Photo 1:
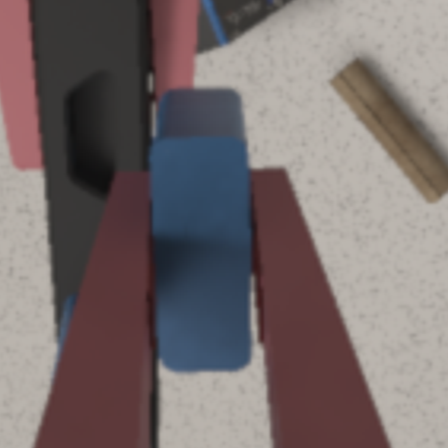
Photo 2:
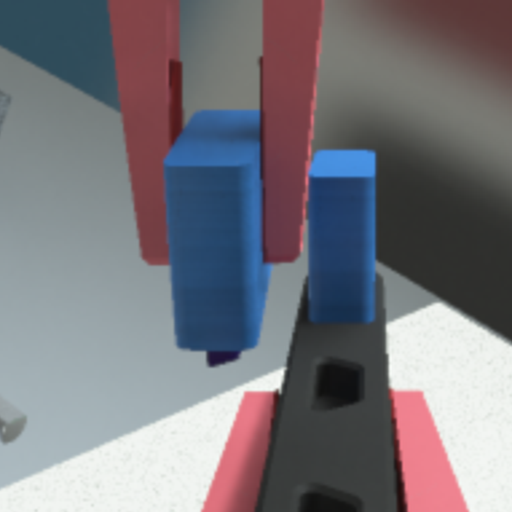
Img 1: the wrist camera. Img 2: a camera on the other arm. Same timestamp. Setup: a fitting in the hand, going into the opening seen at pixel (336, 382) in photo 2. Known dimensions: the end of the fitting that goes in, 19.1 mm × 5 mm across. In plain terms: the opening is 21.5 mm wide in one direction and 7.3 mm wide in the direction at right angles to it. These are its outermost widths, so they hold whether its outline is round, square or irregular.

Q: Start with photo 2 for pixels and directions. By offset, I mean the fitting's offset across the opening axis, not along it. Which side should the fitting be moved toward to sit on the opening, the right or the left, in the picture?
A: right
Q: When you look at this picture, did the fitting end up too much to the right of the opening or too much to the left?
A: left
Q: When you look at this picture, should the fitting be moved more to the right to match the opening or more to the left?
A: right
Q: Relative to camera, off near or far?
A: Far
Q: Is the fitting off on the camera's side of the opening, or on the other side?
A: the other side
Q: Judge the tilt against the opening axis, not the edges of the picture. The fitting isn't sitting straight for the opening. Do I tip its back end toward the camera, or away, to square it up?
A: Away
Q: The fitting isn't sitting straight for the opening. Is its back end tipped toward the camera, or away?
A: Toward
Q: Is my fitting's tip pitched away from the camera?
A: Yes.
